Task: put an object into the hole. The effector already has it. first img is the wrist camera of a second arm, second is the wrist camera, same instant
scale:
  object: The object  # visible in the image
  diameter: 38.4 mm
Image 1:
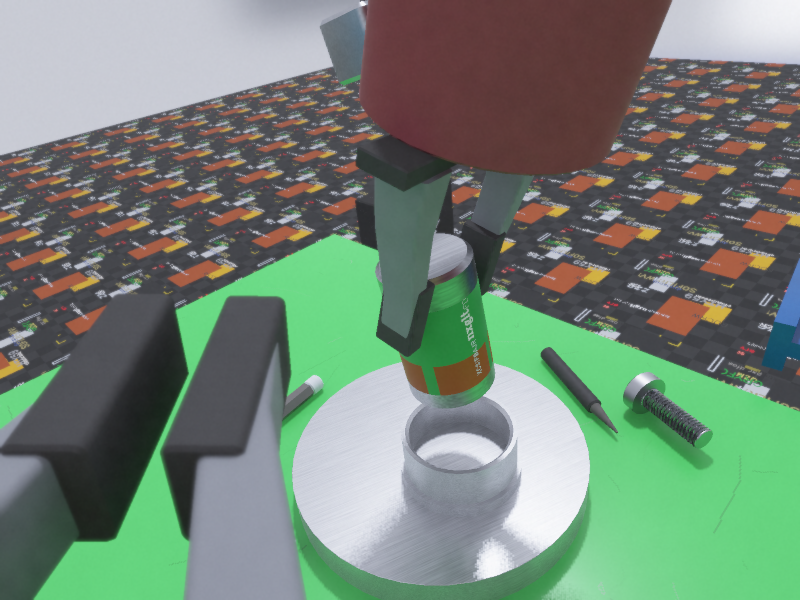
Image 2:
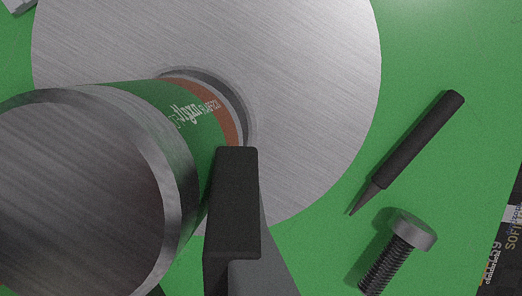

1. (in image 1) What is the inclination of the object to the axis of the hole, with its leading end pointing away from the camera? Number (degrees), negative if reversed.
3

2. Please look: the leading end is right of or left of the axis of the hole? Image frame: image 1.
Left

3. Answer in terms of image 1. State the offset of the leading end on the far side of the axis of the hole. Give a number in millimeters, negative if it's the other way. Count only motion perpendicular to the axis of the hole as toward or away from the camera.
5.4

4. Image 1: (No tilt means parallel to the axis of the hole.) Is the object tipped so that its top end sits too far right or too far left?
left

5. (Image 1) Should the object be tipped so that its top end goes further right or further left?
right
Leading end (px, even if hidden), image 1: (452, 379)
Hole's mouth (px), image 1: (458, 428)
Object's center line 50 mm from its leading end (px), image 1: (430, 288)
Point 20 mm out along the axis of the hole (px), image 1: (456, 395)
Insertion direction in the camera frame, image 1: [0.10, 0.84, 0.53]
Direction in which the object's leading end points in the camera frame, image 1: [0.23, 0.80, 0.55]
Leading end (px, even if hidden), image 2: (183, 139)
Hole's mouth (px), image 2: (186, 133)
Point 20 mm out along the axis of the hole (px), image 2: (174, 148)
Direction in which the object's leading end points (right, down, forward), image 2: [0.12, -0.20, 0.97]
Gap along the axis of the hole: 24.2 mm
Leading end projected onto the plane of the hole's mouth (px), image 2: (195, 122)
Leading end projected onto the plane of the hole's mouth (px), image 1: (455, 420)
